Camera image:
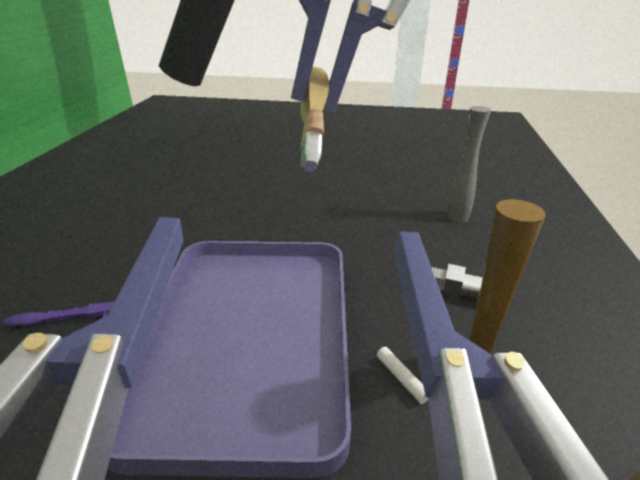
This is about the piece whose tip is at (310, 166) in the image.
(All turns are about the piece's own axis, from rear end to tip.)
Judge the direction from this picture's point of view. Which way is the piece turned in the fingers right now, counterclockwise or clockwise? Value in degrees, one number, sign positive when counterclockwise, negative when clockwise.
0.1
